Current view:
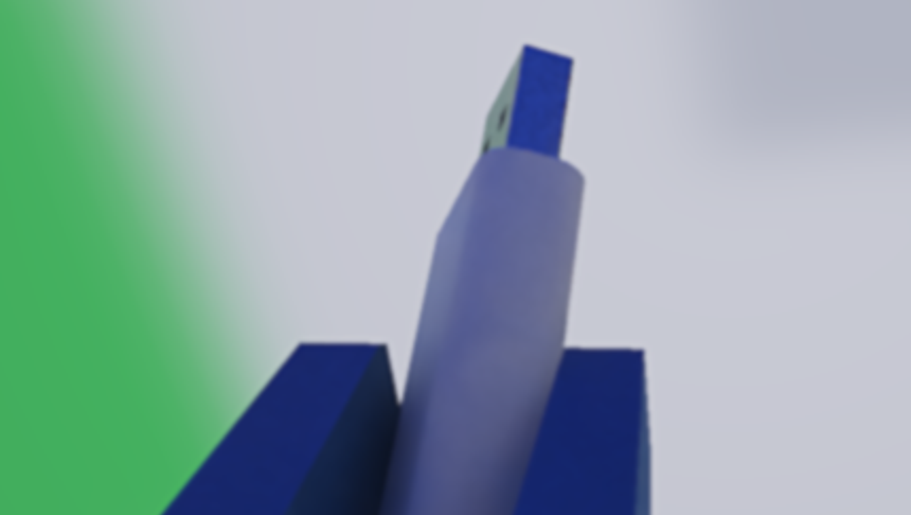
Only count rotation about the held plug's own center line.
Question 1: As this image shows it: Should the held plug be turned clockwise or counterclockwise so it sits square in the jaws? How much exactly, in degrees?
26° counterclockwise
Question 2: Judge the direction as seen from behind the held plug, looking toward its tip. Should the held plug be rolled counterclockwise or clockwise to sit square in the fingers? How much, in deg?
26° counterclockwise
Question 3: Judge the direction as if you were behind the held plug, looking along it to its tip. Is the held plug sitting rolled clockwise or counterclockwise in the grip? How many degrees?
26° clockwise
